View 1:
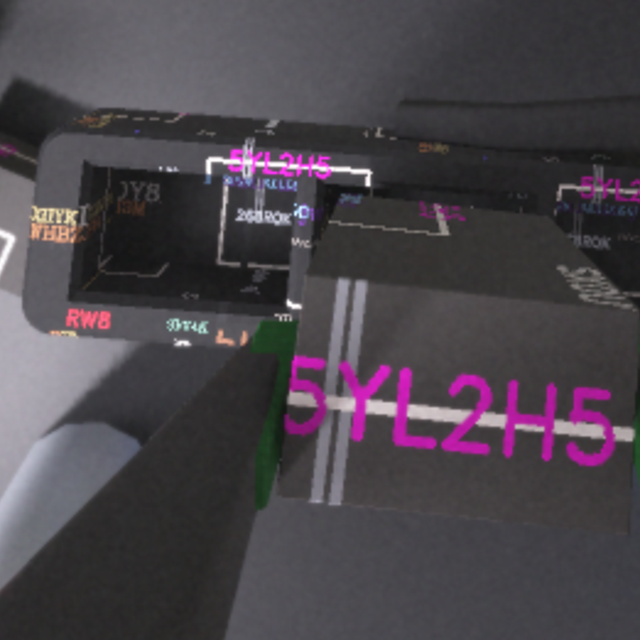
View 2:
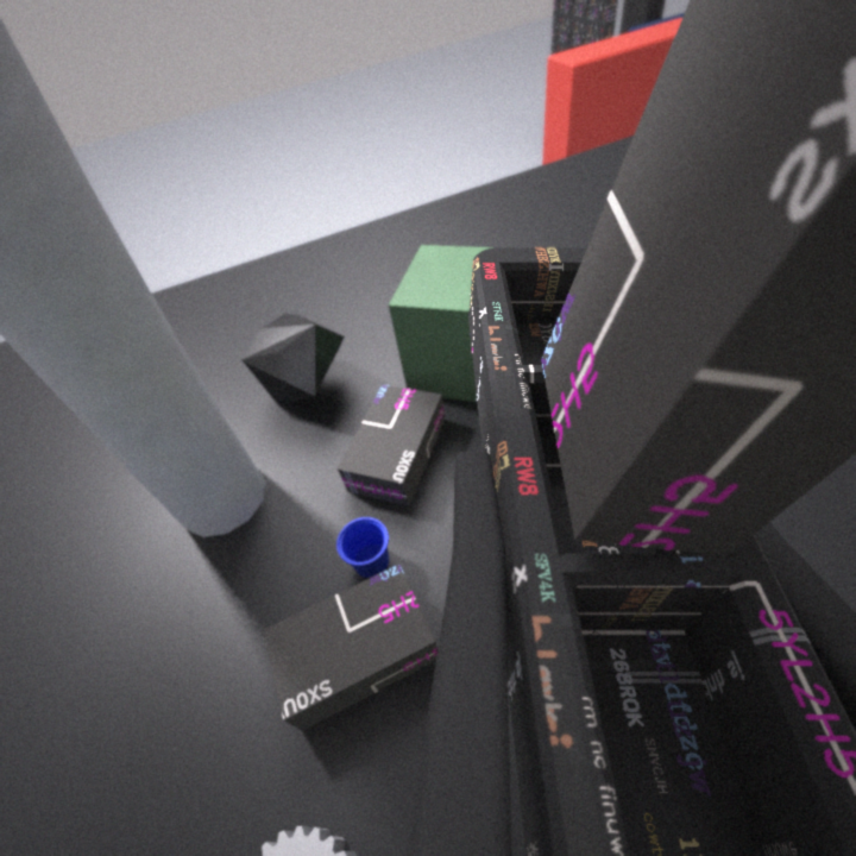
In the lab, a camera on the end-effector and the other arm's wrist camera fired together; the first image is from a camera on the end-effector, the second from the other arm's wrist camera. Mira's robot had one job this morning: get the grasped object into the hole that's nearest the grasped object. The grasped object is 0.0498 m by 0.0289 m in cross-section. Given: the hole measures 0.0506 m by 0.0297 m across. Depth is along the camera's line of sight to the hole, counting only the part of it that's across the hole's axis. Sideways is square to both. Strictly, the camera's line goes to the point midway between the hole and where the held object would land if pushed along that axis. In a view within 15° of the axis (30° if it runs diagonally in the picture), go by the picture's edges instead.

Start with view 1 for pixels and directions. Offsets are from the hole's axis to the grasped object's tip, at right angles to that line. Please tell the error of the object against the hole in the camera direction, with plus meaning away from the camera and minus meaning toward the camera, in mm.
+0.9 mm

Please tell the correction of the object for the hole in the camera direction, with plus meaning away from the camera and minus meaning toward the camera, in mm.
-0.9 mm

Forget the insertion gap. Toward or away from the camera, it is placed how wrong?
Too far away from the camera

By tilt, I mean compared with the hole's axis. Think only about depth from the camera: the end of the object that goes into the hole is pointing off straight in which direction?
Away from the camera

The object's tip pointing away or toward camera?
away

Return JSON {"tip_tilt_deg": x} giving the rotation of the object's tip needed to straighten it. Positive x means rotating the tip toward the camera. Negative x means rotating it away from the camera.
{"tip_tilt_deg": 8}

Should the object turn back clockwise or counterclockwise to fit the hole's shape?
counterclockwise

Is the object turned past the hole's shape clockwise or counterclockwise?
clockwise

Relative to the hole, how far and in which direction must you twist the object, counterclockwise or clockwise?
Twist it 2° counterclockwise.

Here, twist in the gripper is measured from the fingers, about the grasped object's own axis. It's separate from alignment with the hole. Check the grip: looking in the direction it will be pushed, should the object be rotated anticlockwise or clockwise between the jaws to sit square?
It should be rotated anticlockwise between the jaws.

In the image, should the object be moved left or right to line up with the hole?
Left

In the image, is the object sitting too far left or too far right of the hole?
Right

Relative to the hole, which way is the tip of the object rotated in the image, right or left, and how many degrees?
Left, 2 degrees
